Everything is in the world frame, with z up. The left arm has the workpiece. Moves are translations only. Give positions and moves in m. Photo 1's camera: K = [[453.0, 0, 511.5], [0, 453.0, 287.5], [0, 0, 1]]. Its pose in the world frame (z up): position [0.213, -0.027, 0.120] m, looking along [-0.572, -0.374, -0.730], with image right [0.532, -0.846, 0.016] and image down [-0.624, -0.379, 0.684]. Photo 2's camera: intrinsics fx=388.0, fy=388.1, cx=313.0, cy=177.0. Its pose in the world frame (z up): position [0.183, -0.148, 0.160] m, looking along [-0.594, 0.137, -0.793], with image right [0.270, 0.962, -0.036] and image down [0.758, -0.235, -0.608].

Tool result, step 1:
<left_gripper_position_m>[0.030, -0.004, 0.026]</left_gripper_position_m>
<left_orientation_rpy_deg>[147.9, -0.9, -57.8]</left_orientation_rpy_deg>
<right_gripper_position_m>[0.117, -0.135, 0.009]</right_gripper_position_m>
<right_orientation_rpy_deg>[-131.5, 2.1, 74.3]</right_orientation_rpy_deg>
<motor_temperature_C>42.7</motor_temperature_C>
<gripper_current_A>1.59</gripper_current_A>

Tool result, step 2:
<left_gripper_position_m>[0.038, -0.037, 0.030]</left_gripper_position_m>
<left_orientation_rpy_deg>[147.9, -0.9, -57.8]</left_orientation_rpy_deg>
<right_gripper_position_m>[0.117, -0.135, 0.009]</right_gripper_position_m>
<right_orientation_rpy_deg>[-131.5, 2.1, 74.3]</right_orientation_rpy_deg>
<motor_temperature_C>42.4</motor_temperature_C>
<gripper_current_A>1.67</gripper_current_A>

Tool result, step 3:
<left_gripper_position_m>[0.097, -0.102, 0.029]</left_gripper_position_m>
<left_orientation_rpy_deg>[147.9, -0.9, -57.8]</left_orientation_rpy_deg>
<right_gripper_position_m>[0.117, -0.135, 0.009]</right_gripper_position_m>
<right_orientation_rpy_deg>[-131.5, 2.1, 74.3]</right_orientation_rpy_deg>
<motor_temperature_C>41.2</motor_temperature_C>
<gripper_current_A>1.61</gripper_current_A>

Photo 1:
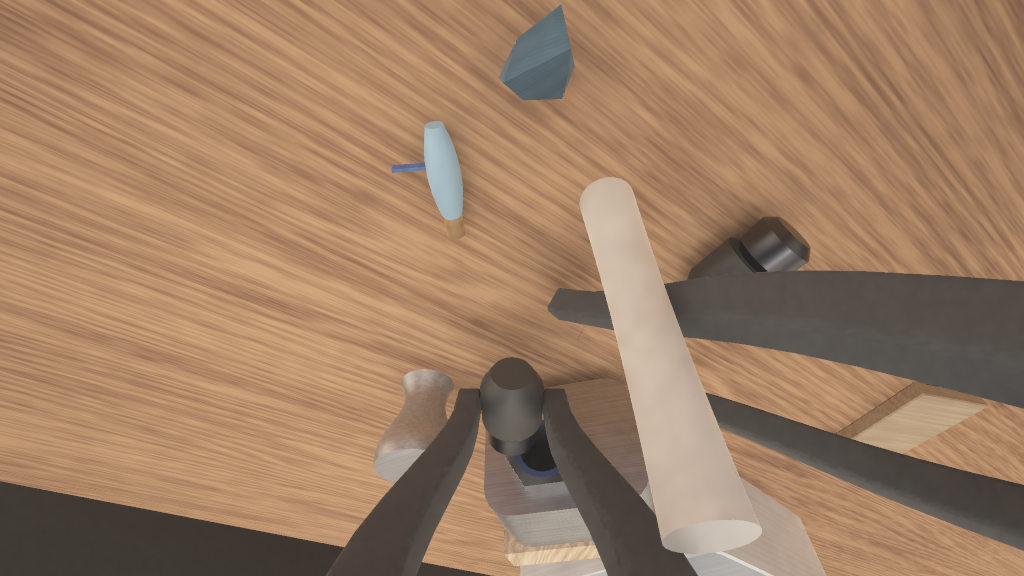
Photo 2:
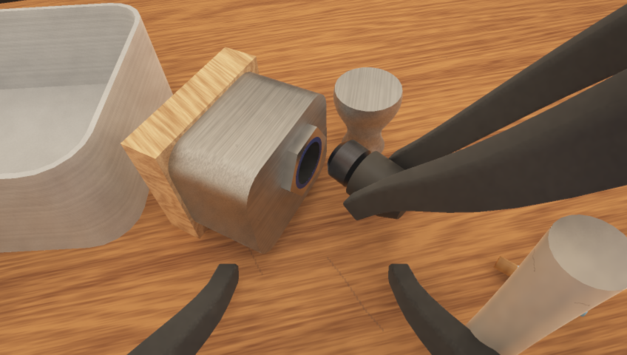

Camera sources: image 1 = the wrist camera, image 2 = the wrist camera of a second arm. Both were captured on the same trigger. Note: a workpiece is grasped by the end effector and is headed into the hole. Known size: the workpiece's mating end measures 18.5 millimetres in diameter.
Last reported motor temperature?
41.2 C

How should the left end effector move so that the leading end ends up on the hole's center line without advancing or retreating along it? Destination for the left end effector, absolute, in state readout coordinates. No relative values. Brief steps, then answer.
Now at [0.097, -0.102, 0.029]
Move by [0.008, -0.007, 0.001]
x: 0.097 + 0.008 = 0.105
y: -0.102 - 0.007 = -0.109
z: 0.029 + 0.001 = 0.030
Final answer: [0.105, -0.109, 0.030]
